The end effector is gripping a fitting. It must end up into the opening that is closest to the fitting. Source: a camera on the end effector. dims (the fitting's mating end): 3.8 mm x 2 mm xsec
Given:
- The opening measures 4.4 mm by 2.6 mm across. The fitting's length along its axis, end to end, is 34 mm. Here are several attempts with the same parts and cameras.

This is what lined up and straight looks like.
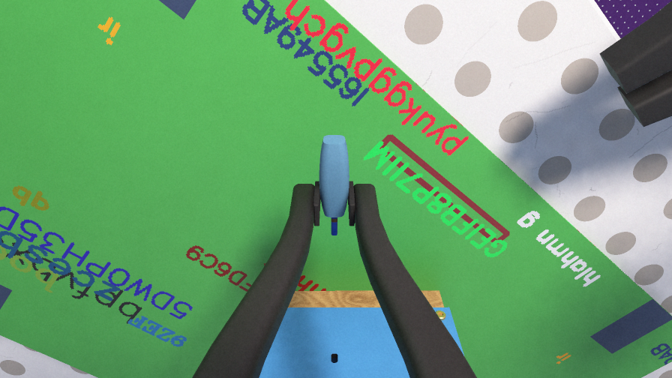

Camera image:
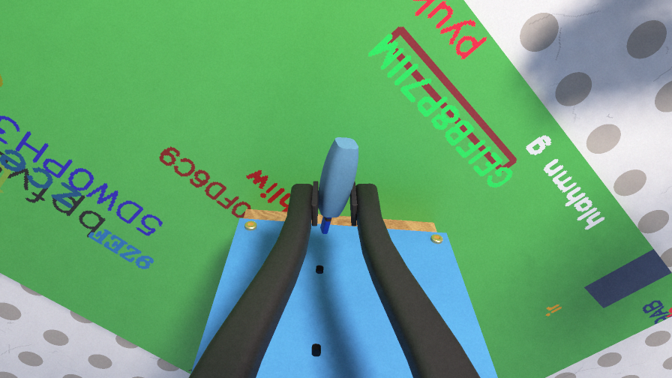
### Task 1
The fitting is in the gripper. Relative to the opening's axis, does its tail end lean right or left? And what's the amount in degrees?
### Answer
right, 7.1°
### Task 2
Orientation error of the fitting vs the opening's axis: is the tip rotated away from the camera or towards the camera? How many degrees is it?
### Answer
away, 1.7°
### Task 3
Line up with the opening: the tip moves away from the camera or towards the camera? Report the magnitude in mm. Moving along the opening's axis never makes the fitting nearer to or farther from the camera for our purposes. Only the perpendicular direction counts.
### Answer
away, 2.9 mm
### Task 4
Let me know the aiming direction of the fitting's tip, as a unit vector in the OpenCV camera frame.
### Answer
[-0.21, 0.81, 0.55]

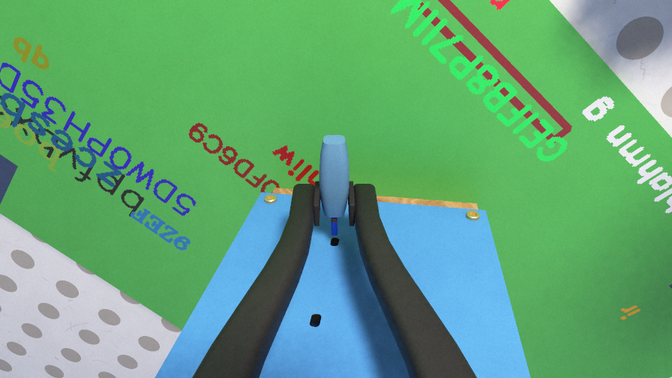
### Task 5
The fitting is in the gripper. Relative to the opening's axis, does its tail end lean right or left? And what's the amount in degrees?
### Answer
0.0°
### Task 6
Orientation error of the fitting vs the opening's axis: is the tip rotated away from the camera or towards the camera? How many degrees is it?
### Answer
0.0°
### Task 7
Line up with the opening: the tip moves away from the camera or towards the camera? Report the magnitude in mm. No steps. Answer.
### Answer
0.0 mm
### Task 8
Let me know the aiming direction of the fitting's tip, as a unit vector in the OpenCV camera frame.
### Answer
[0.00, 0.86, 0.51]

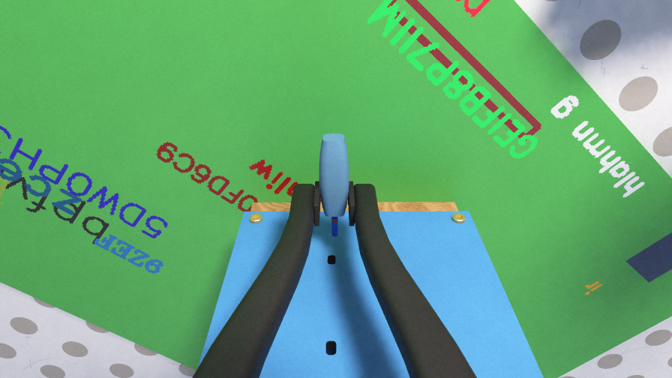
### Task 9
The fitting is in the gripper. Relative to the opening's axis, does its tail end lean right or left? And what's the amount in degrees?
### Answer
left, 0.7°
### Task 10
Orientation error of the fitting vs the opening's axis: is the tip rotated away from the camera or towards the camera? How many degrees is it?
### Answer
towards, 5.7°
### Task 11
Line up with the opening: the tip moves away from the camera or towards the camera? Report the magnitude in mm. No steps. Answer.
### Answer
towards, 3.5 mm
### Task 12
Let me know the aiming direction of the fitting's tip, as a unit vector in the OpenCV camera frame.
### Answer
[0.01, 0.89, 0.46]

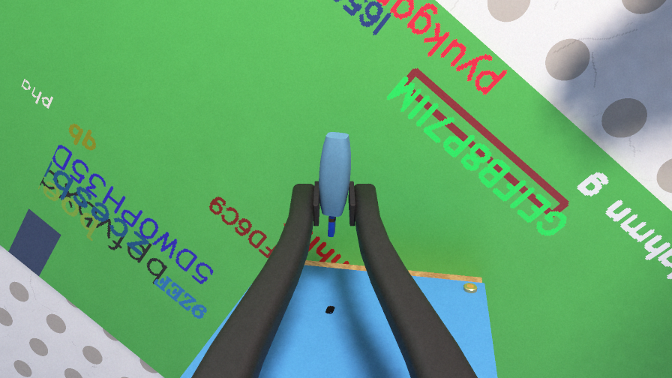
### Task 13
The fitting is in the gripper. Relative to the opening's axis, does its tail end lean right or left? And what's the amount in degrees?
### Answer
right, 5.0°
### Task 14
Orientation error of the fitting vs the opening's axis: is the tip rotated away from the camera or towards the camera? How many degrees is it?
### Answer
away, 3.1°
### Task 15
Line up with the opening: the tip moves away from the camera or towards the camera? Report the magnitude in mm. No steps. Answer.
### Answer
towards, 1.1 mm
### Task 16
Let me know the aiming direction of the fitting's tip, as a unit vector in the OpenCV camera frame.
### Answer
[-0.06, 0.92, 0.39]

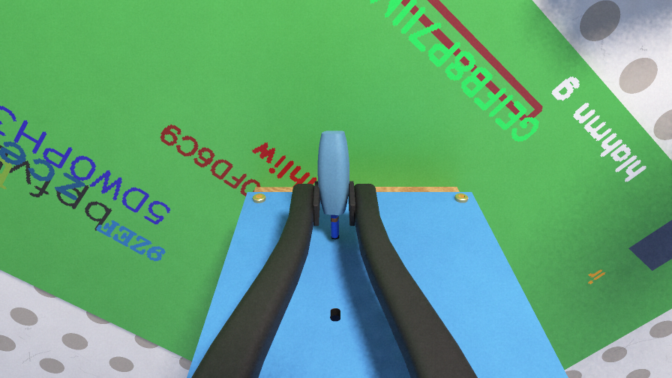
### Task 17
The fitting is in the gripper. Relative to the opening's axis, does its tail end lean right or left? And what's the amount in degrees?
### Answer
left, 1.2°
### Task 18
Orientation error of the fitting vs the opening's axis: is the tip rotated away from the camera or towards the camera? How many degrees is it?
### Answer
towards, 15.2°
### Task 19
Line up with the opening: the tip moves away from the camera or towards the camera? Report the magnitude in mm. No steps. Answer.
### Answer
away, 3.6 mm
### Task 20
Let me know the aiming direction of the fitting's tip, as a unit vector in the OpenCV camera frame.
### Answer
[0.02, 0.96, 0.27]

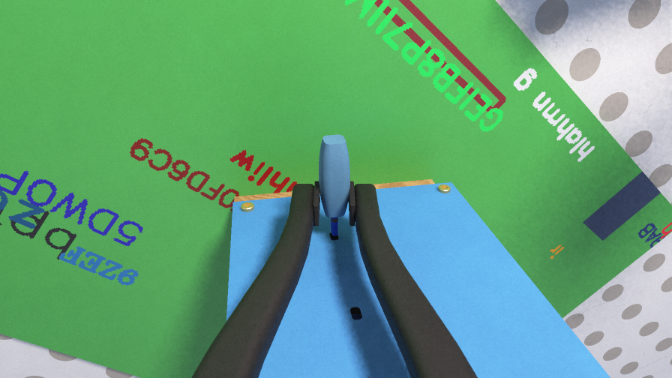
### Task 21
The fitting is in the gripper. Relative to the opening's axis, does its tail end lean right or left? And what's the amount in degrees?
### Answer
left, 0.1°
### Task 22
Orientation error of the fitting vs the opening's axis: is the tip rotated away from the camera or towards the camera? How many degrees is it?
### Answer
towards, 0.1°
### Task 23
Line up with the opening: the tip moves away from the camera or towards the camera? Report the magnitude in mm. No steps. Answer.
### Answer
away, 0.2 mm
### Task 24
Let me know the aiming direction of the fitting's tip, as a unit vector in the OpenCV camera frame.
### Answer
[0.00, 0.86, 0.51]

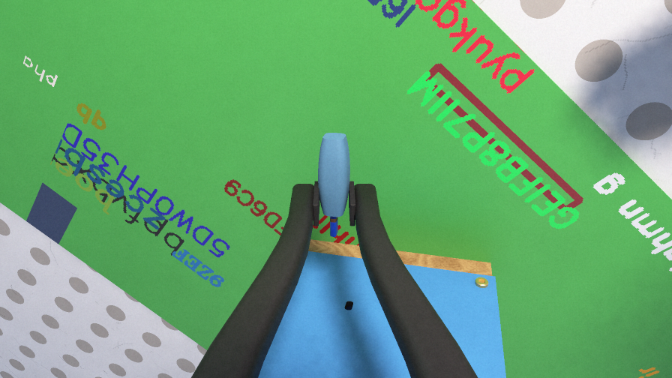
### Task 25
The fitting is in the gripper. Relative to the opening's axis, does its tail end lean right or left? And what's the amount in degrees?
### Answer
right, 1.7°
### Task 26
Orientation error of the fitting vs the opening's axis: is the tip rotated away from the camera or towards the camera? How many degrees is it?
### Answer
towards, 5.3°
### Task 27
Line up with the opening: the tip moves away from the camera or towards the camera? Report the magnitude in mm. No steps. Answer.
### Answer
away, 0.6 mm
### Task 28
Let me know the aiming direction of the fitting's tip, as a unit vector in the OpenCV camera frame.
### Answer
[-0.01, 0.91, 0.42]
